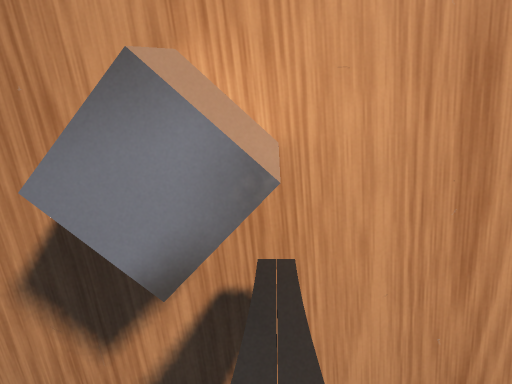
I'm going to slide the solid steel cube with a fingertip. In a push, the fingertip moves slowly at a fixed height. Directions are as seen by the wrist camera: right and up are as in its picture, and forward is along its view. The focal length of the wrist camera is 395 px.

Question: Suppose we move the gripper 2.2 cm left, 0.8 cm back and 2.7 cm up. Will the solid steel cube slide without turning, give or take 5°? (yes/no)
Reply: yes

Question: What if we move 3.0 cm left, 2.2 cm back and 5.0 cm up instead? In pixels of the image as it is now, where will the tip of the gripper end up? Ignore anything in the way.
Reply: (163, 94)

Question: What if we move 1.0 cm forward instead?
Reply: (274, 268)

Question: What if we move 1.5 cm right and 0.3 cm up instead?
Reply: (324, 264)

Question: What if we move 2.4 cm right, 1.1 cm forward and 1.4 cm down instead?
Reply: (346, 308)
